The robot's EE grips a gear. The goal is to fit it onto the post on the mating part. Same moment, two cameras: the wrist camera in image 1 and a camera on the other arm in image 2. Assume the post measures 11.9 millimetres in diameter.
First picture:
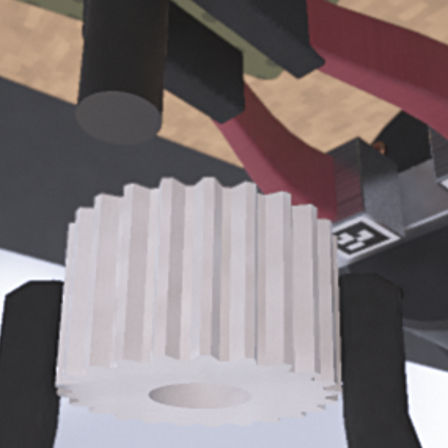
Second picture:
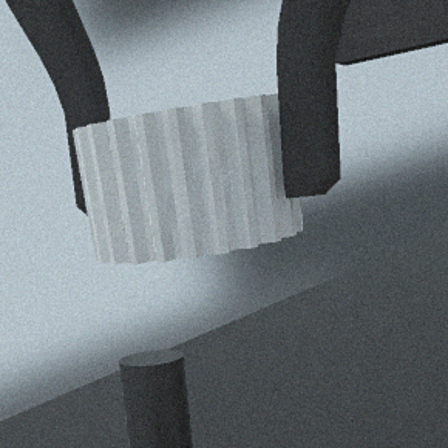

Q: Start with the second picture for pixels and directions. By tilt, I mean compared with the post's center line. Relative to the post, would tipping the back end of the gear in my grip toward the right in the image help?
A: Yes

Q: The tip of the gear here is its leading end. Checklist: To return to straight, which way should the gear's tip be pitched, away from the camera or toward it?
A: The tip should be pitched 3° toward the camera.

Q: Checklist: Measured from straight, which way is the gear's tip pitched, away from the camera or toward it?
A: The tip is pitched 3° away from the camera.

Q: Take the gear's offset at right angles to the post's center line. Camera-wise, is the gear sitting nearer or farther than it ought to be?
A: nearer

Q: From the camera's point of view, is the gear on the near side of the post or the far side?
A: The near side.

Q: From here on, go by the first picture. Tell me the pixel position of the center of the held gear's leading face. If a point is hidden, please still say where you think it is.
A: (204, 243)

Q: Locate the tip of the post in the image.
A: (119, 119)

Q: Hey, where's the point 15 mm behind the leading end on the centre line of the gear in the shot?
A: (201, 354)

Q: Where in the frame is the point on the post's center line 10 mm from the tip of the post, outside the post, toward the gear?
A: (114, 180)

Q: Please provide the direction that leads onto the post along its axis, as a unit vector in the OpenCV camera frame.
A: [-0.01, -0.92, 0.39]

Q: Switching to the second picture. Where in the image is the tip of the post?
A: (151, 357)

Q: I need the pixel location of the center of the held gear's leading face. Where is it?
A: (198, 242)

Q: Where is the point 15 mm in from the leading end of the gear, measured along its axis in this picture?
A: (185, 148)

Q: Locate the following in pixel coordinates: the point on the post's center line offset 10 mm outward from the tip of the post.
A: (144, 303)

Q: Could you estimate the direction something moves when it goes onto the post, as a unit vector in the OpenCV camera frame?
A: [0.11, 0.97, 0.24]

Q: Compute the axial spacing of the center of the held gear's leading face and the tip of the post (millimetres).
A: 20.1

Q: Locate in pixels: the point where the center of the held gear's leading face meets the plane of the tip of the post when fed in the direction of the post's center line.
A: (208, 361)

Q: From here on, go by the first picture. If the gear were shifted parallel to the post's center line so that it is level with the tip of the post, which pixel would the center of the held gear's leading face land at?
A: (208, 116)
